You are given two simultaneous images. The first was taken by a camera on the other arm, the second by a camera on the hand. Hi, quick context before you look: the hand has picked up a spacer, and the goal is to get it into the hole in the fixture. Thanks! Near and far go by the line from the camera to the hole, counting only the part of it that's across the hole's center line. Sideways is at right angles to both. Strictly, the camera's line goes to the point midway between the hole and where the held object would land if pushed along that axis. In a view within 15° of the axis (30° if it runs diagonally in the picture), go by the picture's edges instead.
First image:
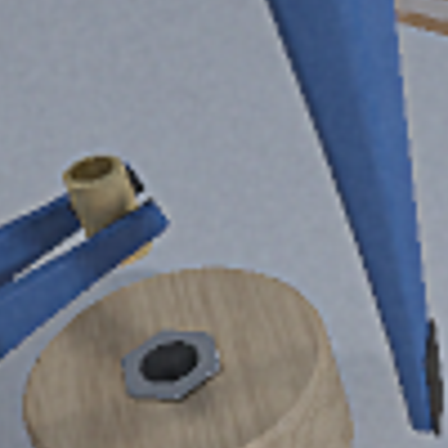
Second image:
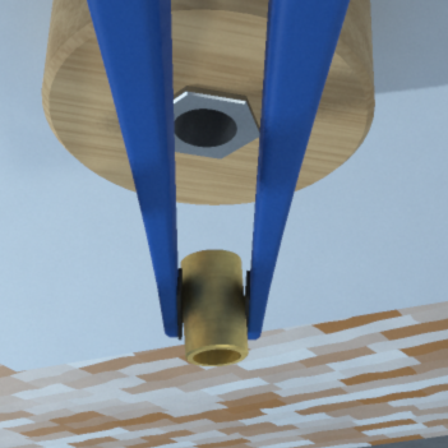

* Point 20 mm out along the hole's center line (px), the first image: [141, 296]
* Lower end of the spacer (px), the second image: [211, 262]
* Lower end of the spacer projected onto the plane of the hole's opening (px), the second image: [215, 130]
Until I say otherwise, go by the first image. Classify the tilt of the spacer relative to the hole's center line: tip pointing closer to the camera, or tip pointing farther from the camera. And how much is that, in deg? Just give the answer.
5° closer
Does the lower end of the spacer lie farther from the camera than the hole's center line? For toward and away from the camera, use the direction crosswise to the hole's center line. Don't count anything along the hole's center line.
Yes
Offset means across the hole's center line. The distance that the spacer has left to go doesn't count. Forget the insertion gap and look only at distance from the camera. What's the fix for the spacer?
Move it toward the camera.
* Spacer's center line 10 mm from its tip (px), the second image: [213, 309]
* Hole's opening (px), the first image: [169, 362]
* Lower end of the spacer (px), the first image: [123, 250]
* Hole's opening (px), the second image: [205, 128]
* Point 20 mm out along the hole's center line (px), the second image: [201, 211]
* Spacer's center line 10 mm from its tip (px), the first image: [108, 210]
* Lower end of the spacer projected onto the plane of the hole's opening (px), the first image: [168, 355]
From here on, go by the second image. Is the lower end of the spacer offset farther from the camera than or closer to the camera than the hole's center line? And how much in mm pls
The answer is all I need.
0.5 mm farther
